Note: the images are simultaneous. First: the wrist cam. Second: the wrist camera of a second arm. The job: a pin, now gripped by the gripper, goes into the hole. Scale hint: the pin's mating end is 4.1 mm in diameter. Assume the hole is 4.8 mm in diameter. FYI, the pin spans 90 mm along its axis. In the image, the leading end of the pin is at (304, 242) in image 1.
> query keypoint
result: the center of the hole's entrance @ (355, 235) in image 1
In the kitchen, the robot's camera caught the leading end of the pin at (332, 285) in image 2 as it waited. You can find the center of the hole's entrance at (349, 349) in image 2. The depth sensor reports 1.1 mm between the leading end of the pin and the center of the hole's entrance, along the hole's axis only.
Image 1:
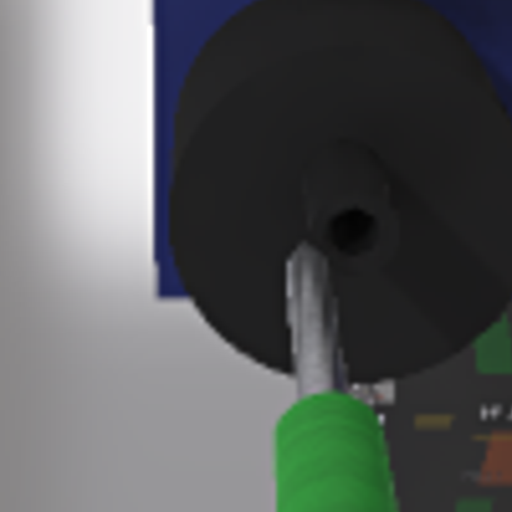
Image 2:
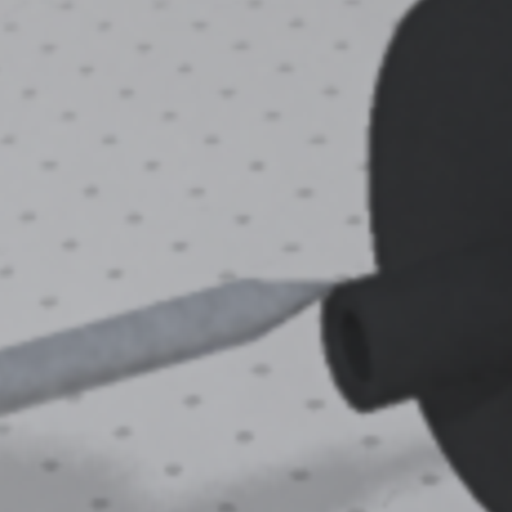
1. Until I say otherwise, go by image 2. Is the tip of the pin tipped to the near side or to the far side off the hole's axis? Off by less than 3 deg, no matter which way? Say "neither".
neither
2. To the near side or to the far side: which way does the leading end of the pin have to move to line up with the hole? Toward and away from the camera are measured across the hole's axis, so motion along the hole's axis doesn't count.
Far side
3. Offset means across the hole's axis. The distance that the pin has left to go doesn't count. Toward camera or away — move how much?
2.6 mm away from the camera.
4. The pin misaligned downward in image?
No
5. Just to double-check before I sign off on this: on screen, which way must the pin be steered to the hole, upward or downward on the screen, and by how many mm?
Downward, 4.2 mm
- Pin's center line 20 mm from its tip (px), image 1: (316, 345)
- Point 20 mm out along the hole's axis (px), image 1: (376, 336)
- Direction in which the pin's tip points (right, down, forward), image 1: [0.01, -0.29, 0.96]
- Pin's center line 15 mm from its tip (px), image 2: (119, 348)
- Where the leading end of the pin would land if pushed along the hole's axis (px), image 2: (348, 280)
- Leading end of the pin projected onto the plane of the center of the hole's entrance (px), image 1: (303, 237)
